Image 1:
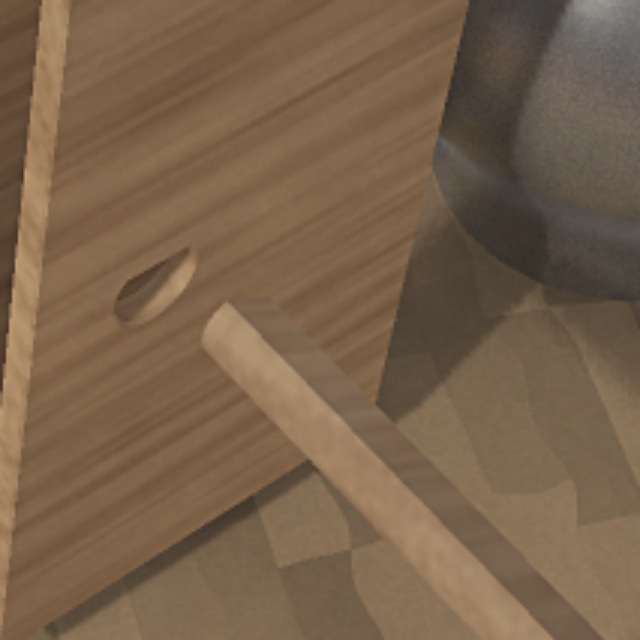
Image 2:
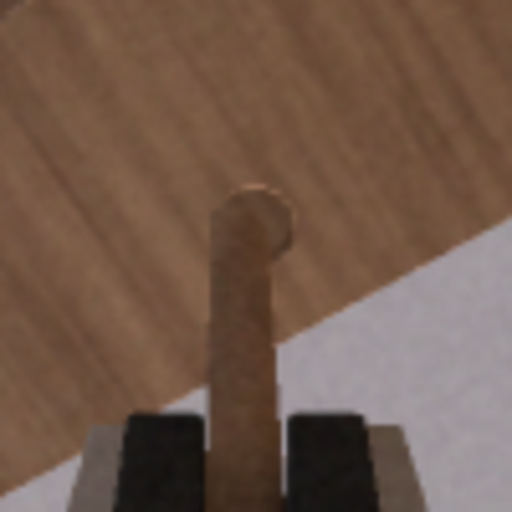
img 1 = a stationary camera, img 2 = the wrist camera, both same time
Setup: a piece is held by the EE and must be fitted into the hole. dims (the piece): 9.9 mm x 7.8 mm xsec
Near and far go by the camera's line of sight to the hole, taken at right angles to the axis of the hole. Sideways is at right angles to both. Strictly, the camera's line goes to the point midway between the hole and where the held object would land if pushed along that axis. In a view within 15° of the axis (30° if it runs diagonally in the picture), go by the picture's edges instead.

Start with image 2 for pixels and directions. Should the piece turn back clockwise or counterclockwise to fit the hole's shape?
counterclockwise

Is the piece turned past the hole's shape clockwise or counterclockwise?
clockwise

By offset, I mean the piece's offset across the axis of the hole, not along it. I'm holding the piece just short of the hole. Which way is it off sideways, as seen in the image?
Left.

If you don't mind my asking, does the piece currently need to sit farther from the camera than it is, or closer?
farther

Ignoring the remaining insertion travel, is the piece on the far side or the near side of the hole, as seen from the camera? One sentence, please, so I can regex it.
It is on the near side.

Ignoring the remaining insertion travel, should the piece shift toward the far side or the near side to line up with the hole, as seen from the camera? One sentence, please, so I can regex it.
It should shift toward the far side.
